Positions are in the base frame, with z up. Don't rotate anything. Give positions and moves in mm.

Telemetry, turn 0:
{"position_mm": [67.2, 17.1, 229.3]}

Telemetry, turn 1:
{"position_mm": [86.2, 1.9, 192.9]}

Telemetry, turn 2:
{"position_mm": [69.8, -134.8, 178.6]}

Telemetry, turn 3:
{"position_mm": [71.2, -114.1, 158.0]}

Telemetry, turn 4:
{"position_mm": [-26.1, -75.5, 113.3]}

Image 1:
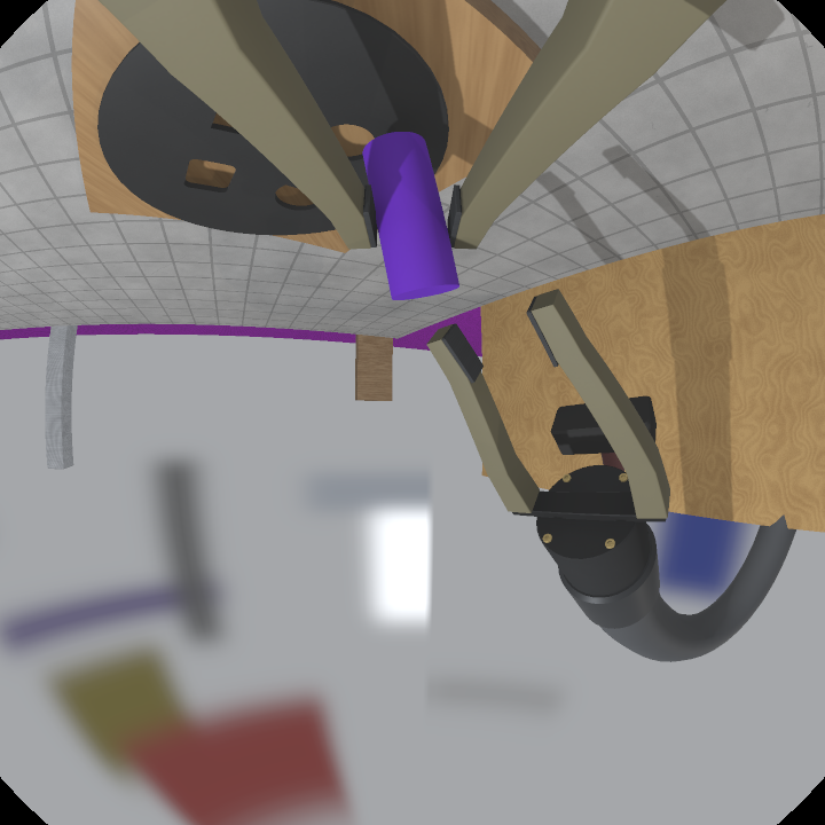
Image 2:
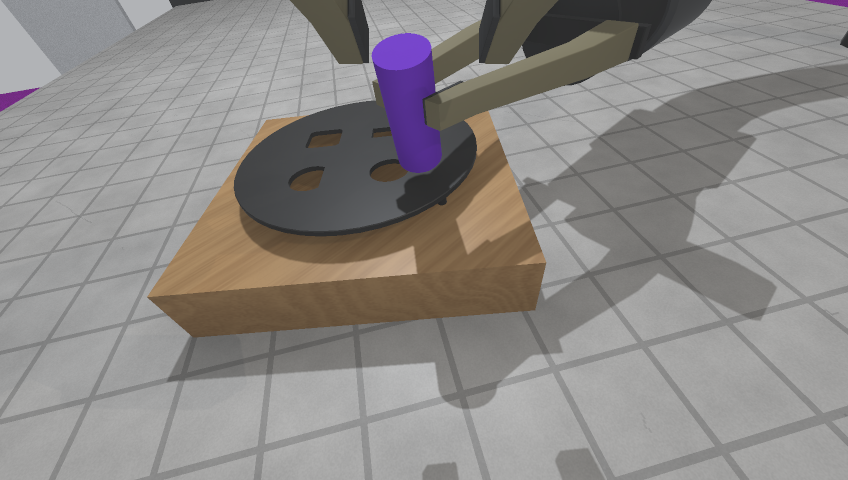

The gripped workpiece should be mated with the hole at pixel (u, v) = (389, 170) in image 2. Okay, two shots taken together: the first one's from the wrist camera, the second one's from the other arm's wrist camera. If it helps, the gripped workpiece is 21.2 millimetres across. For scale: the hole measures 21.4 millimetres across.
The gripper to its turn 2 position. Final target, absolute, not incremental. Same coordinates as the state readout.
[69.8, -134.8, 178.6]

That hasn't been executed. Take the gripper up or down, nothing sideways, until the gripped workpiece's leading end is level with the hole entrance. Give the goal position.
[-26.1, -75.5, 101.6]

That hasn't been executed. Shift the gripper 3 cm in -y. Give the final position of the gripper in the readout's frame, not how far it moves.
[-26.1, -105.5, 113.3]
